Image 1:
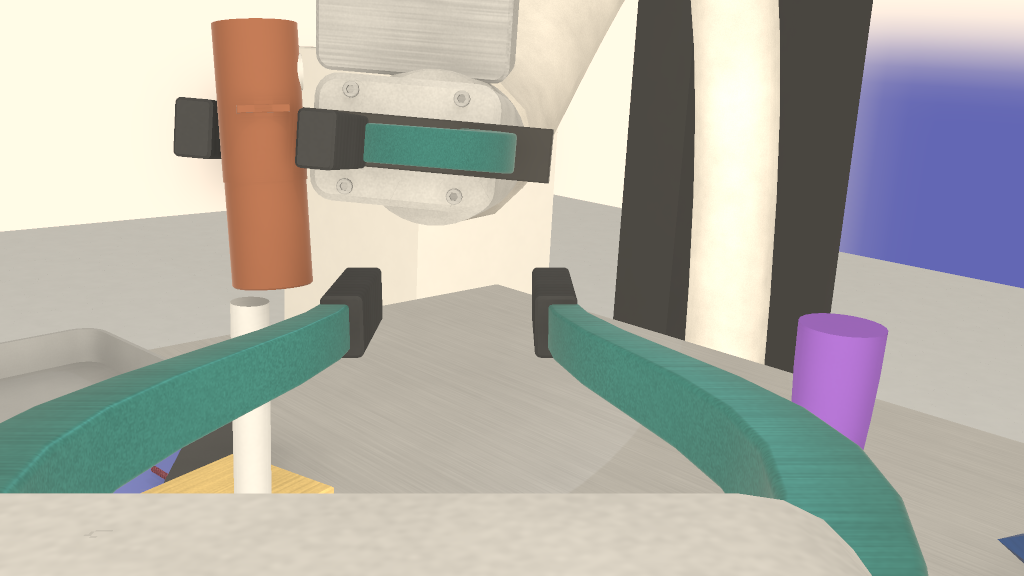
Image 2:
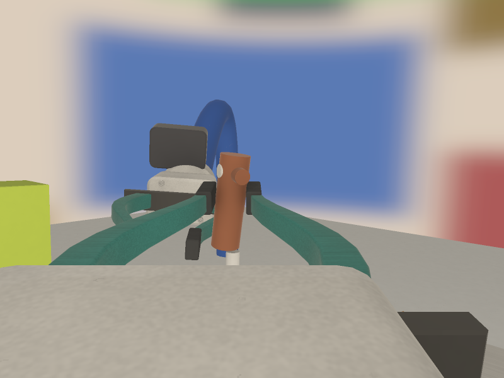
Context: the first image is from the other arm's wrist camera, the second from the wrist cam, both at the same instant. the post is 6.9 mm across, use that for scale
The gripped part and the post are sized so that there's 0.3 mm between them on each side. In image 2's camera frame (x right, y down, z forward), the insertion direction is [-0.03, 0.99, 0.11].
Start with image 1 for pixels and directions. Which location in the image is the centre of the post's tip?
[249, 301]
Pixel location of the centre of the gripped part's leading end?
[273, 284]
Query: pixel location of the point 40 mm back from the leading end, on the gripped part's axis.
[257, 60]
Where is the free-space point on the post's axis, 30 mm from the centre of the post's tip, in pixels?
[247, 135]
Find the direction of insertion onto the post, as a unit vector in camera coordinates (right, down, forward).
[-0.05, 0.97, 0.25]
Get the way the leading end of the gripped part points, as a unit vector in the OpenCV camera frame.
[0.03, 0.99, 0.15]
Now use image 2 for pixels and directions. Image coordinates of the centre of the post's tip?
[232, 251]
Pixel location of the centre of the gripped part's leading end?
[225, 245]
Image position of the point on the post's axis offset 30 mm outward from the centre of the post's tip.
[234, 192]
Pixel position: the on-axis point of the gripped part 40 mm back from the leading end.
[234, 167]
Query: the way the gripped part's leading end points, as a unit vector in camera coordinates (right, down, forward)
[-0.12, 0.97, 0.20]
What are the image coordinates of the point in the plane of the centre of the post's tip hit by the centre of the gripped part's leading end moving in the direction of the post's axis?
[225, 251]
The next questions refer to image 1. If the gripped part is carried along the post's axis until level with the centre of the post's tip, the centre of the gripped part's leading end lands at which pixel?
[273, 301]
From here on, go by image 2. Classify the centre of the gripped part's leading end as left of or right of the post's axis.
Left
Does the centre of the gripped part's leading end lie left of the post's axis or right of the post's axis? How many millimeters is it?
Left, 4.0 mm
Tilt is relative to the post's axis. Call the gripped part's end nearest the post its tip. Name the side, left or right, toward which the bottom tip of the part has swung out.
left
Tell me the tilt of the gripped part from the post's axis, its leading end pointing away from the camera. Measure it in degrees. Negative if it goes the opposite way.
6
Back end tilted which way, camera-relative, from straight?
Toward the camera.
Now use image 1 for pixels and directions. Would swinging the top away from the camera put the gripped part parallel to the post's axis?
No
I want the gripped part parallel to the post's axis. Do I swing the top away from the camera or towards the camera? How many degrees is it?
Towards, 7 deg
